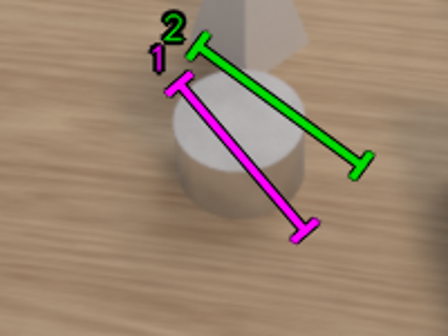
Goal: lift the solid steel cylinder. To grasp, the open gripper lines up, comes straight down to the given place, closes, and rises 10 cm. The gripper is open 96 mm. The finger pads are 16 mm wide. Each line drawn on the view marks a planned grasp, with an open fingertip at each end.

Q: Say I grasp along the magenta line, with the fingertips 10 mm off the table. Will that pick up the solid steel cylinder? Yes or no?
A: Yes
